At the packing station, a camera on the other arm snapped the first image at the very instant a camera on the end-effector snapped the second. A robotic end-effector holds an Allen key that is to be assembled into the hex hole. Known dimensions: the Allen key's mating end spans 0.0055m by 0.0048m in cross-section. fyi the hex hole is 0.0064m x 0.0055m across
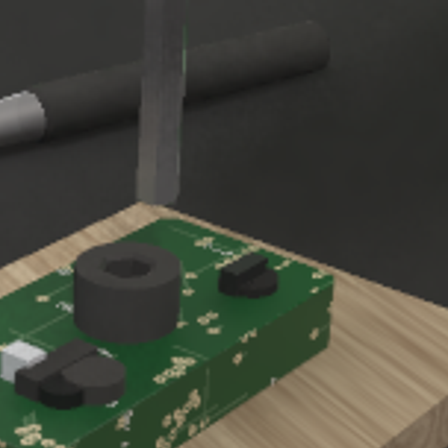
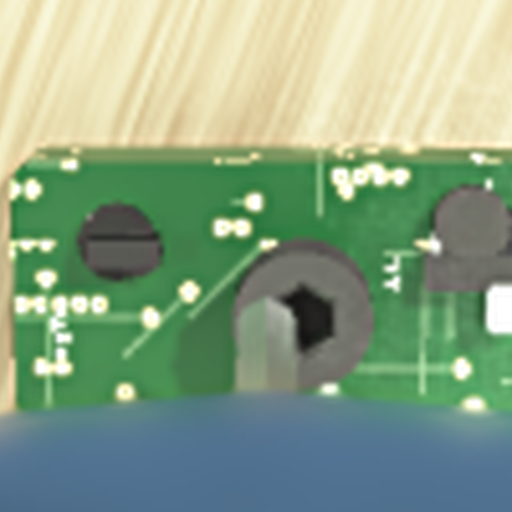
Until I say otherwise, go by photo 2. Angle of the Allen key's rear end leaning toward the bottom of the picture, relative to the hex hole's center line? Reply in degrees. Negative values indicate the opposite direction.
-1
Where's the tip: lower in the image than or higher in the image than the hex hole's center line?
higher
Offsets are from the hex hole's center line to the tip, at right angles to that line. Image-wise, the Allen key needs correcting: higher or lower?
Lower
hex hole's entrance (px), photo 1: (128, 264)
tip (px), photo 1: (157, 199)
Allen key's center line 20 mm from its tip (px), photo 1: (164, 50)
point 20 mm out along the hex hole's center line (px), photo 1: (134, 117)
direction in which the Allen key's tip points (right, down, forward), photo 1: [-0.10, 0.91, 0.39]
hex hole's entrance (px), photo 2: (302, 322)
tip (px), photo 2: (266, 325)
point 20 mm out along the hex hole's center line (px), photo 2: (301, 372)
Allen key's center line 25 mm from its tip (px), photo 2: (266, 386)
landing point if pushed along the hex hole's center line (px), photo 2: (268, 306)
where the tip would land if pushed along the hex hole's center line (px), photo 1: (154, 259)
